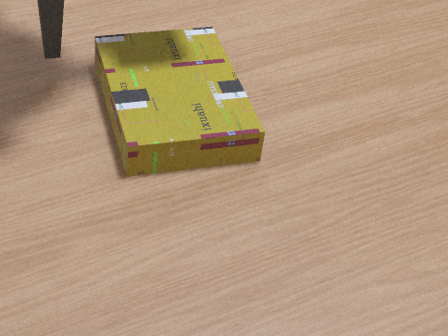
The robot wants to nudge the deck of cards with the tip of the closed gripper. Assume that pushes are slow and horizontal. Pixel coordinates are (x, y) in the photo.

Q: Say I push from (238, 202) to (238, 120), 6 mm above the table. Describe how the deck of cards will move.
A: It slides, and turns counterclockwise by about 20° (seen from above).
